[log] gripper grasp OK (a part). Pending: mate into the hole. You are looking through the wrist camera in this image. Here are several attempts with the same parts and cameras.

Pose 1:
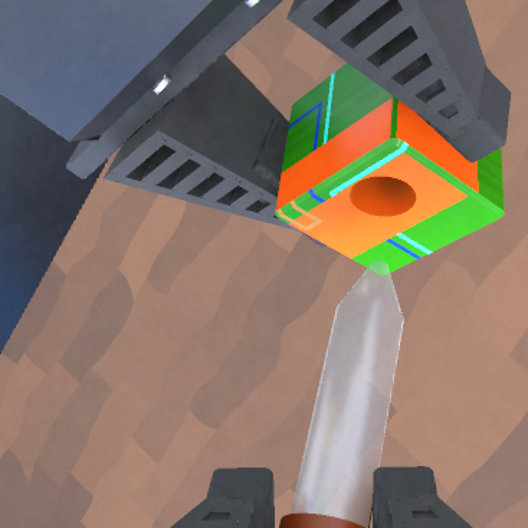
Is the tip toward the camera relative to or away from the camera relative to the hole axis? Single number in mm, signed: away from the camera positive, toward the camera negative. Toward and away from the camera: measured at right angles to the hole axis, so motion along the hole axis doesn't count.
2
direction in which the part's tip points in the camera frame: [0.17, -0.80, 0.58]
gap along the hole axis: 16 mm

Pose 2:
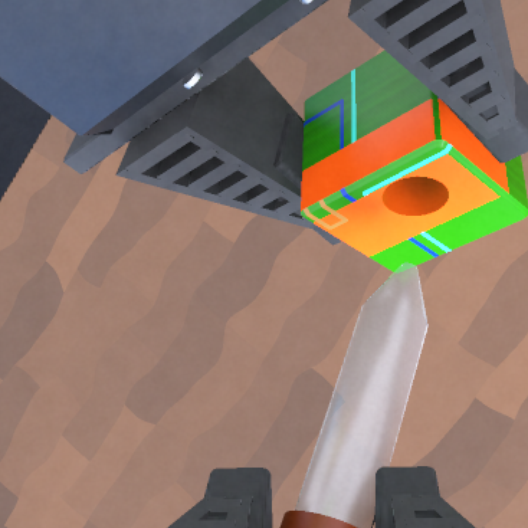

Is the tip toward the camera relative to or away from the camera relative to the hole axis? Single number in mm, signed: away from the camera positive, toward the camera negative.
1
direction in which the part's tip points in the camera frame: [0.27, -0.79, 0.54]
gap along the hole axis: 17 mm
